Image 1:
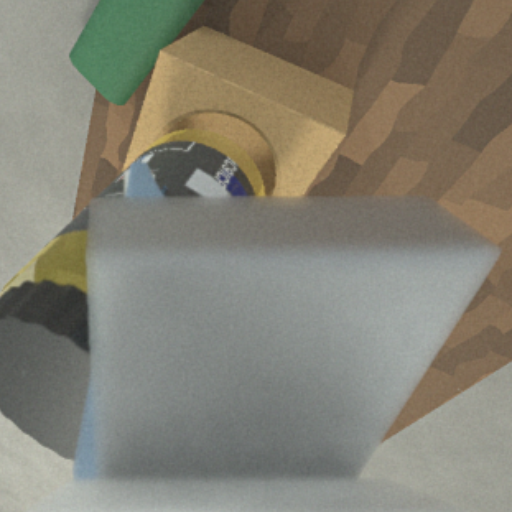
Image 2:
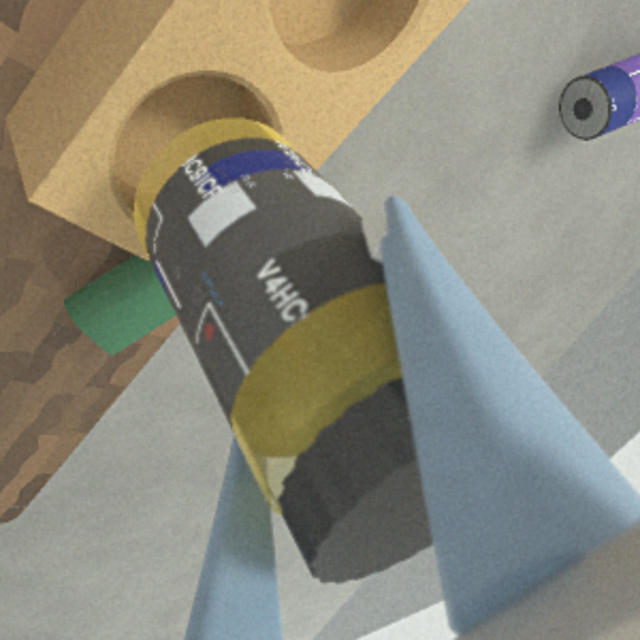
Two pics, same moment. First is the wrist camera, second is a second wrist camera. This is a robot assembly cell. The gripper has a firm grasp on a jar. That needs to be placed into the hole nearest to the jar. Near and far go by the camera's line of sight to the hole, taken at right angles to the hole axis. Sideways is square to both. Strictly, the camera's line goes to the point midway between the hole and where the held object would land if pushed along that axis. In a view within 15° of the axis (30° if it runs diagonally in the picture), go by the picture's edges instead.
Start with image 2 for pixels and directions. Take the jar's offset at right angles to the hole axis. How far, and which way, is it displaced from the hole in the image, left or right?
1.9 mm left

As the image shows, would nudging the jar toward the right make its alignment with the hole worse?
No

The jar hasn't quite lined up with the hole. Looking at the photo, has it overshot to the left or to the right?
It has overshot to the left.
